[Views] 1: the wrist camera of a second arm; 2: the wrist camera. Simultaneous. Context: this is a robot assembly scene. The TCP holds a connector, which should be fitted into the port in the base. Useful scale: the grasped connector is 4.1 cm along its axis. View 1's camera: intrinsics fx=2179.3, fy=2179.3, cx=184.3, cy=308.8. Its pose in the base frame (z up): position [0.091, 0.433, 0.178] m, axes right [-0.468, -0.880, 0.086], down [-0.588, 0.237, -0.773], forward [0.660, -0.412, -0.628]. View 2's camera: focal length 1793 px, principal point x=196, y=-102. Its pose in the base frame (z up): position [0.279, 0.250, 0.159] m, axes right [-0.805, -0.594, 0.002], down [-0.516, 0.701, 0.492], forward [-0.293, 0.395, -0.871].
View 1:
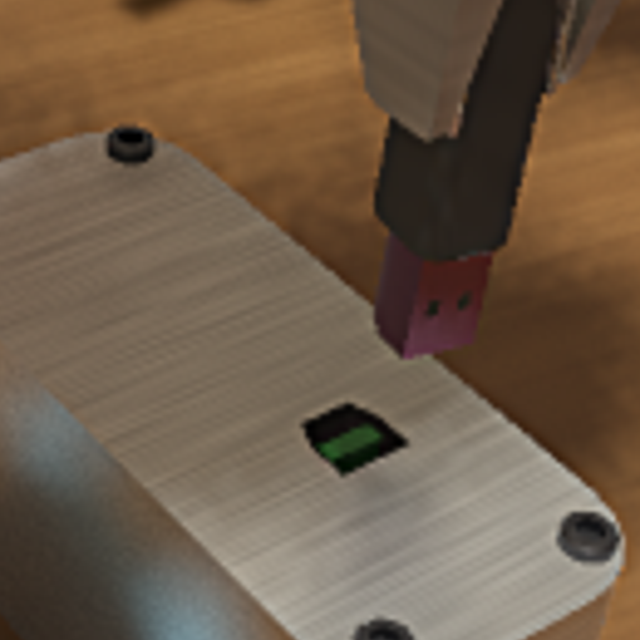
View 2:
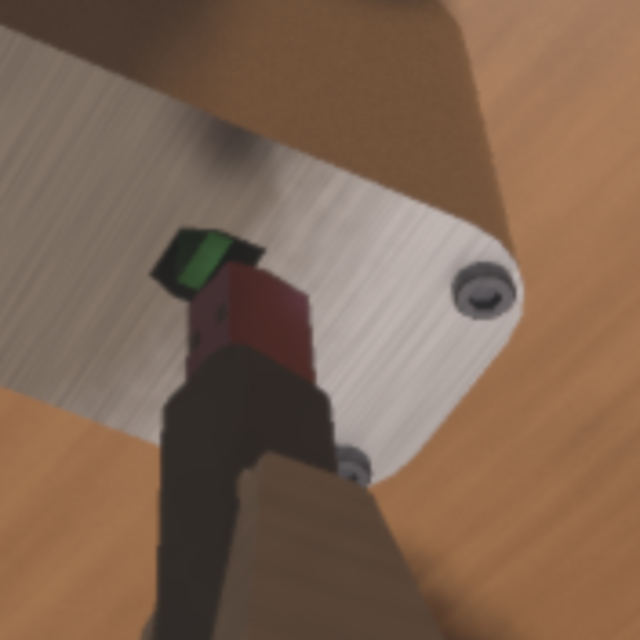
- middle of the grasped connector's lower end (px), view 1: x=416, y=332
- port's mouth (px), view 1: x=350, y=436
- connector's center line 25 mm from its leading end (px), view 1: x=464, y=105
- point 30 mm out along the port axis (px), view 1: x=396, y=185
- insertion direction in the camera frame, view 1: [-0.09, 0.77, 0.63]
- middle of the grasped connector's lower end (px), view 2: x=243, y=303
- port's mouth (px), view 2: x=204, y=267
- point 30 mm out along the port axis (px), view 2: x=206, y=540
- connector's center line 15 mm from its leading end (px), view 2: x=247, y=433
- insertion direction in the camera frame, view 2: [0.00, -0.49, 0.87]
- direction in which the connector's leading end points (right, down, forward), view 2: [0.00, -0.44, 0.90]
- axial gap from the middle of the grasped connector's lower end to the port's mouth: 11 mm
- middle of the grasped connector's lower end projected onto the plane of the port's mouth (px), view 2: x=240, y=219
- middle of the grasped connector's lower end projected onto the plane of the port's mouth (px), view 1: x=400, y=415

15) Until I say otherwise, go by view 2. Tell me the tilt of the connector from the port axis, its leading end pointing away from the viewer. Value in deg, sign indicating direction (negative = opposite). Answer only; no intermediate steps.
4

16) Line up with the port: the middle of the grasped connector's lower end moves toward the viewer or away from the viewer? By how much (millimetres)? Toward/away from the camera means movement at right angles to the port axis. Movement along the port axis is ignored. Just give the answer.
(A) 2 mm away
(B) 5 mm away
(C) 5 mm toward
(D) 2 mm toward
B

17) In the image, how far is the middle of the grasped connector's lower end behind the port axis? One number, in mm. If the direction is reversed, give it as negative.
-5

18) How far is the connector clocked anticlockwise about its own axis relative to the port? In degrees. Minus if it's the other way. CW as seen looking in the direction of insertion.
-9

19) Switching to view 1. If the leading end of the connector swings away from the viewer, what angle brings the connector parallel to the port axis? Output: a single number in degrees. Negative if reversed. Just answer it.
4

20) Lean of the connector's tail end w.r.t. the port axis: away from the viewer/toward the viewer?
away
